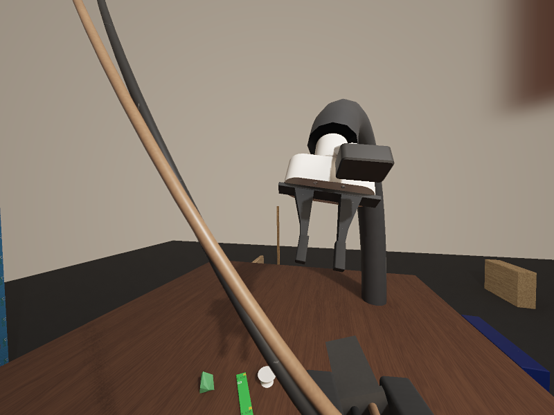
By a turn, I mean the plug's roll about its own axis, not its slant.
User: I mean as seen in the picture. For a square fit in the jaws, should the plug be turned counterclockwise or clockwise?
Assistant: Clockwise
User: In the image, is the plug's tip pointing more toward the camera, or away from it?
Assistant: Away
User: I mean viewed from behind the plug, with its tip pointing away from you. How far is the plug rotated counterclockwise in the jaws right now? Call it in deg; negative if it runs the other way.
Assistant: 17
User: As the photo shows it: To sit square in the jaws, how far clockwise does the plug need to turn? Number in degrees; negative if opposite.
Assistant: 17
